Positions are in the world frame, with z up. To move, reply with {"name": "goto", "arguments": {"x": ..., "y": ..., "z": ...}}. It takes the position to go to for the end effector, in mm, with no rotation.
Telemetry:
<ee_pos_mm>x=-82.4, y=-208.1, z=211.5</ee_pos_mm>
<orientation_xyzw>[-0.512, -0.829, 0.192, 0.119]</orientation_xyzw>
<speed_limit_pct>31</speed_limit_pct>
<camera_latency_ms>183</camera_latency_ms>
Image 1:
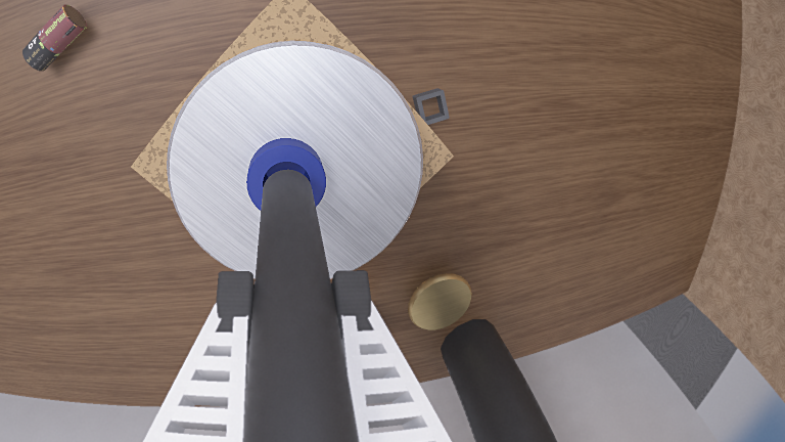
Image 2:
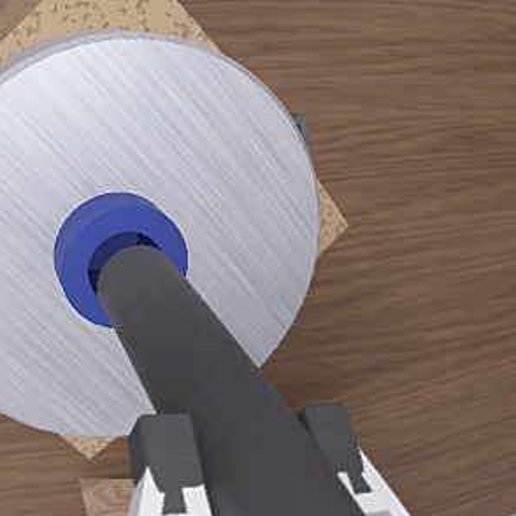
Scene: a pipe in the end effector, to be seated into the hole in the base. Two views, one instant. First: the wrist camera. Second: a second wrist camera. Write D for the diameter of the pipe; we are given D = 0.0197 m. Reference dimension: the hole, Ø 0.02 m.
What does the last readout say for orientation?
[-0.512, -0.829, 0.192, 0.119]
